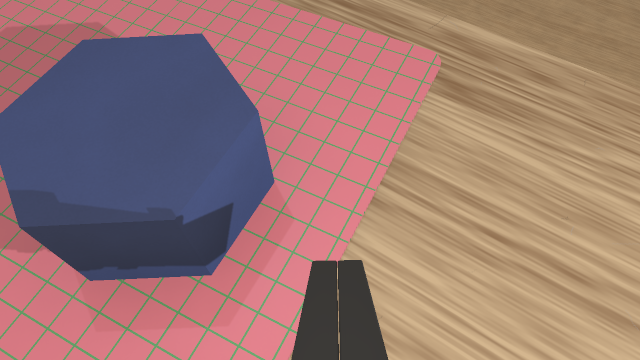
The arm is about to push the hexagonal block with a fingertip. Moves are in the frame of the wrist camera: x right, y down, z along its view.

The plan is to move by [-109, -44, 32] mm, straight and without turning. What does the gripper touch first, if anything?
The hexagonal block

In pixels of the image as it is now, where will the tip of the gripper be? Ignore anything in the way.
[8, 141]

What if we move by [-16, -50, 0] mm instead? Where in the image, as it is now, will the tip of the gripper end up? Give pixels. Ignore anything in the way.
[279, 108]

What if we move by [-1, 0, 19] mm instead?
[331, 280]

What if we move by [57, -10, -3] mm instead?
[558, 261]

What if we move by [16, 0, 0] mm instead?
[397, 295]
